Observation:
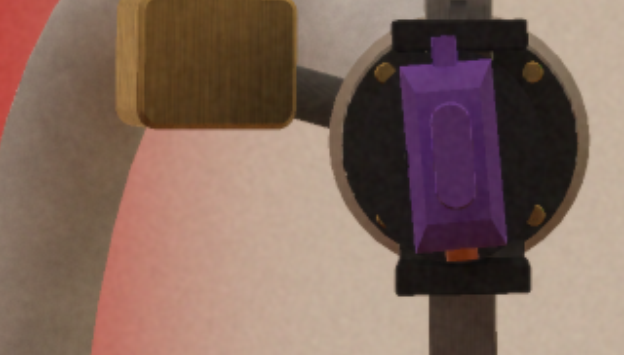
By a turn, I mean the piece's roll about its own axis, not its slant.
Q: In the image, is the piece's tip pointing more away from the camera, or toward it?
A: toward
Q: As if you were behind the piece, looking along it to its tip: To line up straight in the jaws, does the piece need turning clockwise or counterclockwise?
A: counterclockwise
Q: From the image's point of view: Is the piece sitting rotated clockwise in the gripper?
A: no
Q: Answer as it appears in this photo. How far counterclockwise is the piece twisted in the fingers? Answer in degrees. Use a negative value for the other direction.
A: 4
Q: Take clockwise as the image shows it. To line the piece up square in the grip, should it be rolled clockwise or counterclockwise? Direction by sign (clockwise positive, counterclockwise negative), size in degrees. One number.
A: 4
